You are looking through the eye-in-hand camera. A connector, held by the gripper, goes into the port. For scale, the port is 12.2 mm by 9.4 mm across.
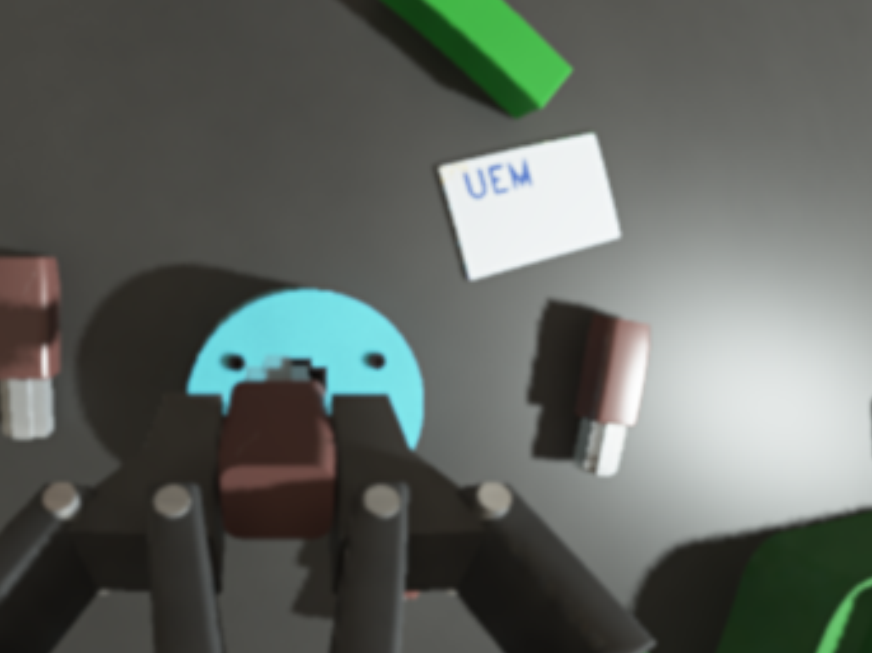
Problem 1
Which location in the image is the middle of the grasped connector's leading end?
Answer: (277, 380)

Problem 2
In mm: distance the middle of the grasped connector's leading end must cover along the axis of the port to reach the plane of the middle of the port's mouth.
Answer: Unclear from nearly end-on: about 5 to 20 mm. A side view would settle it.

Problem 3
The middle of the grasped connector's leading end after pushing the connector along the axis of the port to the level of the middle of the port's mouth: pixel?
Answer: (271, 366)

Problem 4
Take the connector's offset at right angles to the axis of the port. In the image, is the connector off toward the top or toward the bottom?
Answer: Top

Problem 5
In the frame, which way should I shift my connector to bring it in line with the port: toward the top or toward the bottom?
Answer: bottom

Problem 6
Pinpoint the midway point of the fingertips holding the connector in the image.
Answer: (277, 430)

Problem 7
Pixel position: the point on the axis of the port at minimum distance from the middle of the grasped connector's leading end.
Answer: (305, 402)

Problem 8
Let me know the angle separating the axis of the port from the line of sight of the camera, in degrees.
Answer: 13 degrees

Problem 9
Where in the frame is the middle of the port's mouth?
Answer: (296, 386)

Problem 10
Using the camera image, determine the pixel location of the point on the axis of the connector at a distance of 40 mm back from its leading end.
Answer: (277, 488)

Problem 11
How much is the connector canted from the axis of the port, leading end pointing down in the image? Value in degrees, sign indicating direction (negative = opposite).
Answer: -11

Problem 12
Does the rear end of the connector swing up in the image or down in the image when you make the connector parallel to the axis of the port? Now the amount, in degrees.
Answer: Up, 11 degrees

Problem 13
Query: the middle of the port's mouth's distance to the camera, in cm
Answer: 13.9 cm

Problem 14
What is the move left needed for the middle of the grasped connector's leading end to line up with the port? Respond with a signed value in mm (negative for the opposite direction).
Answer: -6

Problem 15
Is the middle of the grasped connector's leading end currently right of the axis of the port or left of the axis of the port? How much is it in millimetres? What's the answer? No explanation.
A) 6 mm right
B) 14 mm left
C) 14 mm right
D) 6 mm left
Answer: D

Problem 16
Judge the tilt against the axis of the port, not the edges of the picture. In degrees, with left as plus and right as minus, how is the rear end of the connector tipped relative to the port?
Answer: +4°

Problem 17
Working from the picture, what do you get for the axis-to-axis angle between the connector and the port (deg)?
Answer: 12 degrees
